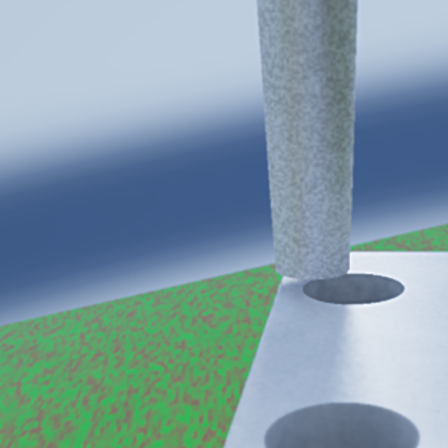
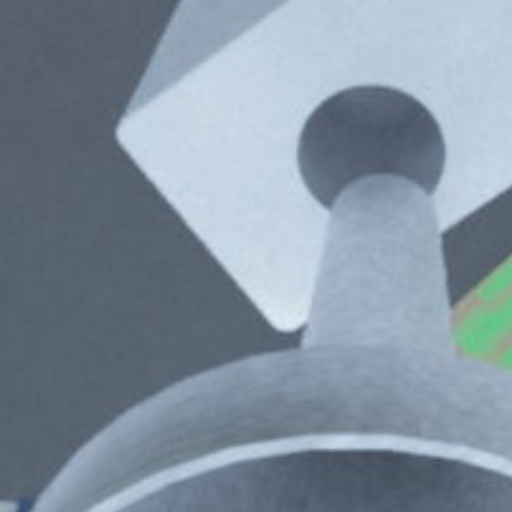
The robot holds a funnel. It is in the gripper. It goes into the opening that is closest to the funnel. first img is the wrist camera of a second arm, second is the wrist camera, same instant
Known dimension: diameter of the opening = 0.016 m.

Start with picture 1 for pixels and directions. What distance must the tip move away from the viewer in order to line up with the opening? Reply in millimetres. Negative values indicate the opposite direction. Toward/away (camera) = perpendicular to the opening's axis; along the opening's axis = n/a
-3.5
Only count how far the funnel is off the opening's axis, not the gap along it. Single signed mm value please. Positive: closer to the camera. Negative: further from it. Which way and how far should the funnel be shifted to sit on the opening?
3.5
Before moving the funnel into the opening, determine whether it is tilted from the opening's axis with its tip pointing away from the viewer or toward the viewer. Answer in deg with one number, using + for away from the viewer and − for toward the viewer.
-0.6
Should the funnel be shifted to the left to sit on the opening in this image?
No
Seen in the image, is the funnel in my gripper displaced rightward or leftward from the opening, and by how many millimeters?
Leftward, 6.4 mm
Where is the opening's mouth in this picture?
(353, 288)
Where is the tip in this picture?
(312, 269)
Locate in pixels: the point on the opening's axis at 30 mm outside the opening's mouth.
(351, 87)
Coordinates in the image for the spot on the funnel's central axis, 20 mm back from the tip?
(310, 140)
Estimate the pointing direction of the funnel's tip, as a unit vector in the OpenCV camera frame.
[-0.01, 0.93, 0.38]
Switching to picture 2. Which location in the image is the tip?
(383, 224)
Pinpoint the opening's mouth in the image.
(371, 154)
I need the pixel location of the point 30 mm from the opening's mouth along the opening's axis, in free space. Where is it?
(368, 273)
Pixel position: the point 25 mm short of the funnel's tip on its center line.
(379, 331)
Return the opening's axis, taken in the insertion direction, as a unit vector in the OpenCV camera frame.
[0.02, -0.30, 0.95]
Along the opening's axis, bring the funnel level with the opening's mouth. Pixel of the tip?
(383, 216)
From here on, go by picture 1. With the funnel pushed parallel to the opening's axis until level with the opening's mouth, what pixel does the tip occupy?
(313, 281)
